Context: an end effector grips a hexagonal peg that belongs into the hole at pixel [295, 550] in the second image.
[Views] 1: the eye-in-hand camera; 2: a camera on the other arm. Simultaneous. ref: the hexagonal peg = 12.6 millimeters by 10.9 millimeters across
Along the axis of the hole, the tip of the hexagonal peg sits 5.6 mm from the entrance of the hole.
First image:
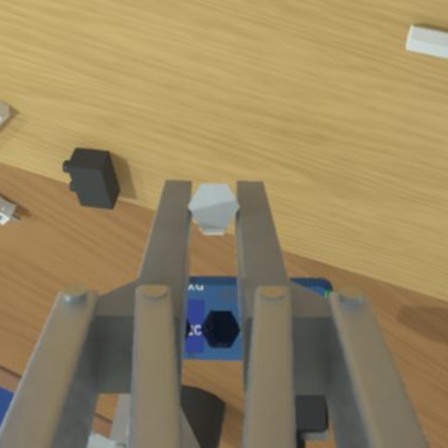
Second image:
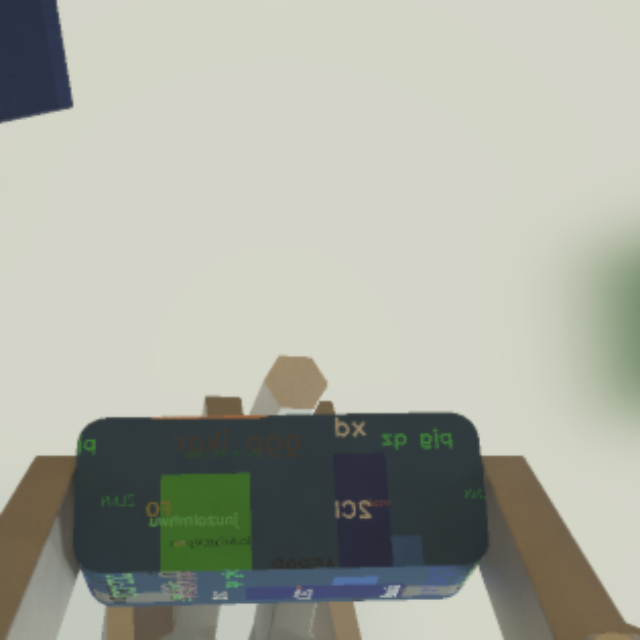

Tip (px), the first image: [213, 216]
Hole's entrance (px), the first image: [220, 329]
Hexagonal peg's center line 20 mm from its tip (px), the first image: [213, 213]
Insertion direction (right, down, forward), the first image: [0.13, 0.15, 0.98]
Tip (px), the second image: [296, 382]
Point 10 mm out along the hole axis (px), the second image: [292, 566]
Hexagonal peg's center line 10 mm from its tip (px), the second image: [286, 403]
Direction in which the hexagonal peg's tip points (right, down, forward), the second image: [0.18, -0.42, -0.89]
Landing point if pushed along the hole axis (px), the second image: [297, 370]
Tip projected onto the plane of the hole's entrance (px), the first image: [216, 217]

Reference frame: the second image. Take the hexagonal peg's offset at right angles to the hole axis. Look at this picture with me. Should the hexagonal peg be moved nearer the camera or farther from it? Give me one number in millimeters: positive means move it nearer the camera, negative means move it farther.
+34.2 mm

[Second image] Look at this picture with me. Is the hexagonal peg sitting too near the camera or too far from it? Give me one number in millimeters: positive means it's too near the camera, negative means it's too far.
-34.2 mm

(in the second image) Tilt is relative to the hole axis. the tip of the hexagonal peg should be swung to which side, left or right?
left

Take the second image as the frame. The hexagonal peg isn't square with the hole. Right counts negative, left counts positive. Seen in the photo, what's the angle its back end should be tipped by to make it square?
-8°

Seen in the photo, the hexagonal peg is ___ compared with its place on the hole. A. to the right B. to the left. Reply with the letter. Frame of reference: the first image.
B

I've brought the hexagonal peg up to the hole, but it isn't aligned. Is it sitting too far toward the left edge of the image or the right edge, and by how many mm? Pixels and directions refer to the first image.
The left edge, 1.4 mm

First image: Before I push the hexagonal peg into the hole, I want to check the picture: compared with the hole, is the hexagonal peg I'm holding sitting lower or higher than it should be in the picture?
higher

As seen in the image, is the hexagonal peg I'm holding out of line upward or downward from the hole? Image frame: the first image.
upward
